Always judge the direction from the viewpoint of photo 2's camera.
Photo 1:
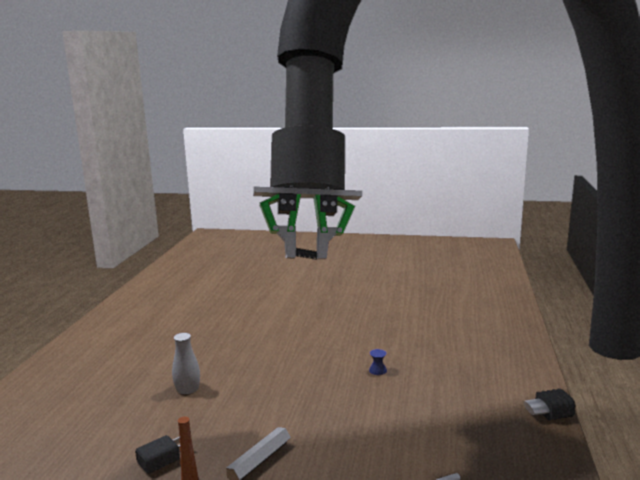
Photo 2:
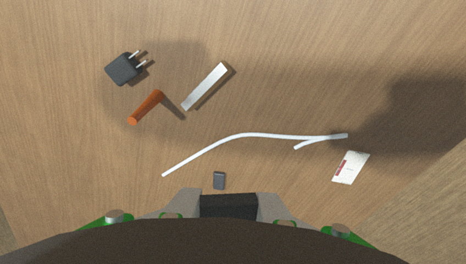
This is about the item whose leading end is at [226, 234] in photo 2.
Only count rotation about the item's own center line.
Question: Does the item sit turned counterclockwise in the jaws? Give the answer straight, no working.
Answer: Yes
